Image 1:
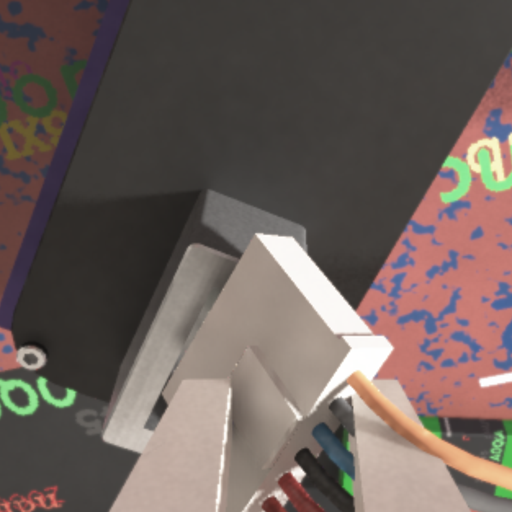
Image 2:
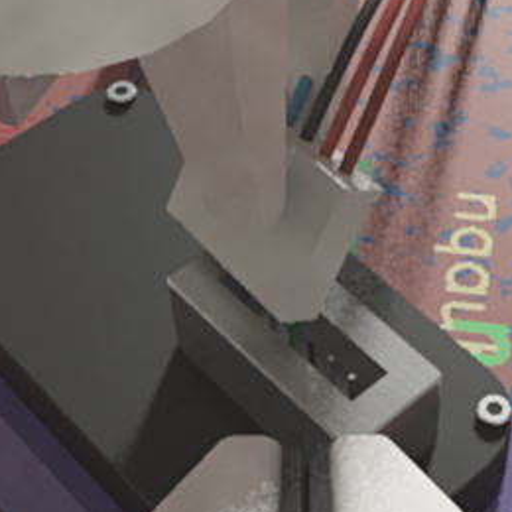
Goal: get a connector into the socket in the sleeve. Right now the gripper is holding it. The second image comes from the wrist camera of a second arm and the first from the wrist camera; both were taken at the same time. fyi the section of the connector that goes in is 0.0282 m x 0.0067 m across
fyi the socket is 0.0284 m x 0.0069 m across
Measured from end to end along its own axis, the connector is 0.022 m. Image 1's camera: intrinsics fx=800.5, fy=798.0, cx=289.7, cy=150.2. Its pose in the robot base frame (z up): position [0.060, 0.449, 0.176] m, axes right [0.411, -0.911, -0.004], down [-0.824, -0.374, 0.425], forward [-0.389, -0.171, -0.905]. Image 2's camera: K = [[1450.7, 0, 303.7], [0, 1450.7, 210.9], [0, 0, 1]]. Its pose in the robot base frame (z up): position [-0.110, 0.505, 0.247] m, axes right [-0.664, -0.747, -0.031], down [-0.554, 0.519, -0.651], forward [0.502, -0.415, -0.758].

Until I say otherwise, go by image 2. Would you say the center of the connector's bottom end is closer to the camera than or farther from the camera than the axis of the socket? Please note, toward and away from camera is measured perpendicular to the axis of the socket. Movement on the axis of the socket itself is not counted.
Farther
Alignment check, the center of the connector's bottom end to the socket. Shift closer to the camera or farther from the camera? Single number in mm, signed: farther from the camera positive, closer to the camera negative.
-9.5
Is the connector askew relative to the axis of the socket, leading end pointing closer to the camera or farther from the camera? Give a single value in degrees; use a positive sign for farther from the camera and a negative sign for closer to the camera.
-23
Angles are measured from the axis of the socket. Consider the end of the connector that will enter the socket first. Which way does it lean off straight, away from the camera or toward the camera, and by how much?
Toward the camera, 23°
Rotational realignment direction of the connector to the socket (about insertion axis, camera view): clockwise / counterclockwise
counterclockwise
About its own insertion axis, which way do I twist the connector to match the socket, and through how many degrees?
Counterclockwise, through 5 degrees.
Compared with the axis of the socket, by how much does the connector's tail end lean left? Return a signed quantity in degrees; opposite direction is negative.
-26
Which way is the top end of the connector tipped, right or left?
It's tipped right.
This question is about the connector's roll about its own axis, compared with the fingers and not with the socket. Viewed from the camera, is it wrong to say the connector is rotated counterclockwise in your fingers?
Yes
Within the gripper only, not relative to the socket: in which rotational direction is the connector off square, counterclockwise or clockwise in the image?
Clockwise
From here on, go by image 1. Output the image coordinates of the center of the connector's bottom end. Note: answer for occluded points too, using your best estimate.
[224, 315]
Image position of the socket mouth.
[198, 368]
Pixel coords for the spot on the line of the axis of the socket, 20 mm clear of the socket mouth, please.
[181, 477]
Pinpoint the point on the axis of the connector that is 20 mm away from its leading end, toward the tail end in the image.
[301, 429]
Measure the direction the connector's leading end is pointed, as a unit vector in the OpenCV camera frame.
[-0.51, -0.55, 0.66]
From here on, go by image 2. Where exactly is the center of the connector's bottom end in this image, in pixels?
[238, 263]
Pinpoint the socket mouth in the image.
[300, 324]
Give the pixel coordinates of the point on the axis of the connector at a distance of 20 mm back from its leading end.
[291, 142]
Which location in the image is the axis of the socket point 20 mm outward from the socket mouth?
[295, 232]
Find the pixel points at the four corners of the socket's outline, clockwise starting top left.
[216, 279], [253, 253], [389, 372], [351, 402]
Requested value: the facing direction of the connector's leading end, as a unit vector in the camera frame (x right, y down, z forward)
[-0.38, 0.84, 0.39]
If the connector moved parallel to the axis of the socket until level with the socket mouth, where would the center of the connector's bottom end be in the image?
[239, 276]
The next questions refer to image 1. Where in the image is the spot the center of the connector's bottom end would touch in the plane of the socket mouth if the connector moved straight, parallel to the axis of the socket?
[226, 303]
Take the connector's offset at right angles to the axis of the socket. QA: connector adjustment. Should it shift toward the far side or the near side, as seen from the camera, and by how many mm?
Far side, 12.1 mm
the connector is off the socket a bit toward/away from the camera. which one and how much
toward, 12.1 mm
